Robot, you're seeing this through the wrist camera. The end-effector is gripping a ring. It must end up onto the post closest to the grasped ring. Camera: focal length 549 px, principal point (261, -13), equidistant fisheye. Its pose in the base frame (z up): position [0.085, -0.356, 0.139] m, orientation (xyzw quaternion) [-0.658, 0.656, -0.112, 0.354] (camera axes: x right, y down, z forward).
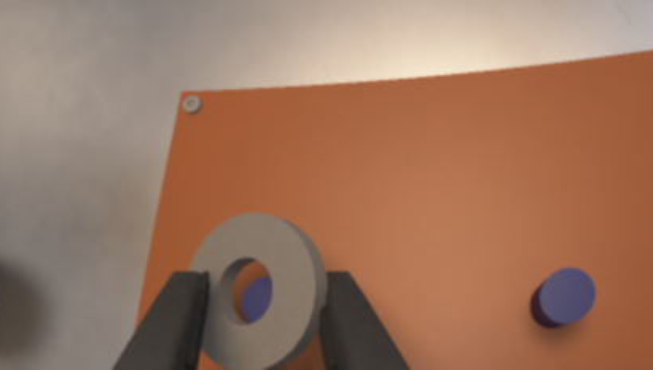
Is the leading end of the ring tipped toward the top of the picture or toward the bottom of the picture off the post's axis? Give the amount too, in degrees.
up, 9 degrees
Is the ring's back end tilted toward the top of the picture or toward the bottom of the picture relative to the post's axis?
down
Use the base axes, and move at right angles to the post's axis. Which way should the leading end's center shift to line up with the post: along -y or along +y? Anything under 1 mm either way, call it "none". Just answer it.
none
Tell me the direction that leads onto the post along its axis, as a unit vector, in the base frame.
[0.00, 0.00, -1.00]
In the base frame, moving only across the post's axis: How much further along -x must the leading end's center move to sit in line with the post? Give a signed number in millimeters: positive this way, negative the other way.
1
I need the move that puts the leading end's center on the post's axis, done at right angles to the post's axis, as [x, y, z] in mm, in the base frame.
[-1.3, -0.2, 0.0]
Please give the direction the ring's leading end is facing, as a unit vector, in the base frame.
[0.07, -0.32, -0.94]
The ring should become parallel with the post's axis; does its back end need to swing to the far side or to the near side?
near side
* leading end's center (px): (258, 293)
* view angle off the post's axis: 19 degrees
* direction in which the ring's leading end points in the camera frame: [0.61, 0.49, 0.62]
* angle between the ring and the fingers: 52 degrees
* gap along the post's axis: 6 mm
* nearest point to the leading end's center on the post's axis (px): (258, 299)
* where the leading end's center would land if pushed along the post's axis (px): (266, 296)
